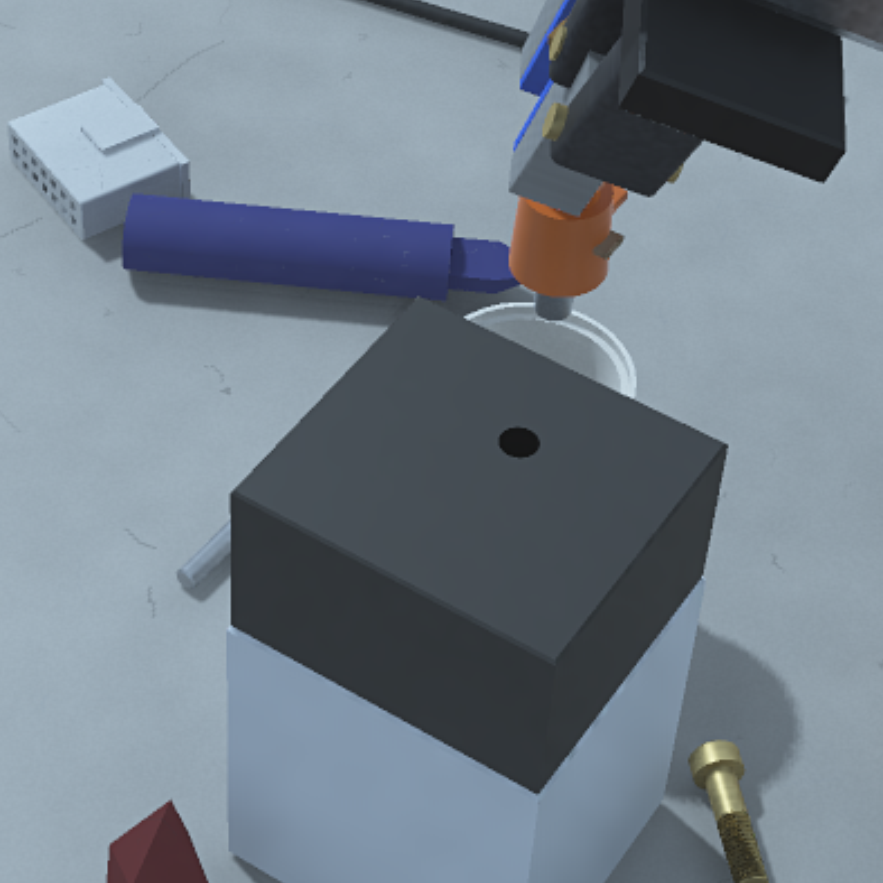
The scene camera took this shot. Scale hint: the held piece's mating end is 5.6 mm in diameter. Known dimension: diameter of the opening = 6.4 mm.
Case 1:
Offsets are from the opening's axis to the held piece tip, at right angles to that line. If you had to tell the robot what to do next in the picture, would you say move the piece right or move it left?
I'd say move it left.
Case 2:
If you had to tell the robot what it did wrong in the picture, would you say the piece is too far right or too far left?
I'd say it's too far right.
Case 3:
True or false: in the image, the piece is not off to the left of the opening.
True
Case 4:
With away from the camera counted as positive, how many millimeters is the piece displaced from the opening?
0.7 mm
